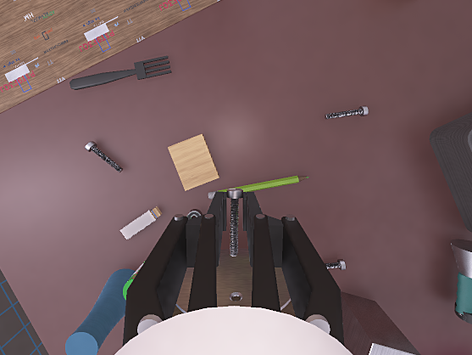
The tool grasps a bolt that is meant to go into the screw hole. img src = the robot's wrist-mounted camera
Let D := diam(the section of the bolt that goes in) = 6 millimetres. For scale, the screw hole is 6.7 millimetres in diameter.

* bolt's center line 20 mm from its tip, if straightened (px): (232, 226)

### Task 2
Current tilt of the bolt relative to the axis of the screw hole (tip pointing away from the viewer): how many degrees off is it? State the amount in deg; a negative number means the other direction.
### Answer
-4
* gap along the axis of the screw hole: 28 mm

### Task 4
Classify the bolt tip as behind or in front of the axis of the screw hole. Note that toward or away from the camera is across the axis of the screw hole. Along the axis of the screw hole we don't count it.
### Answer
behind
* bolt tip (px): (233, 254)

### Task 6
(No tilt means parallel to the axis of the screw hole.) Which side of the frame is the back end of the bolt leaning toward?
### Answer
Right

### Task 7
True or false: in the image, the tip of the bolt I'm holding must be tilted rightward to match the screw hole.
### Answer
True
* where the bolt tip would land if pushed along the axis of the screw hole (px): (235, 293)
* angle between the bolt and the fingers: 99 degrees
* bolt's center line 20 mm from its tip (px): (234, 225)
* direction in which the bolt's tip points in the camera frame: [-0.02, 1.00, -0.01]
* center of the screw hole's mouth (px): (236, 296)
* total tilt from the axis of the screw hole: 5 degrees
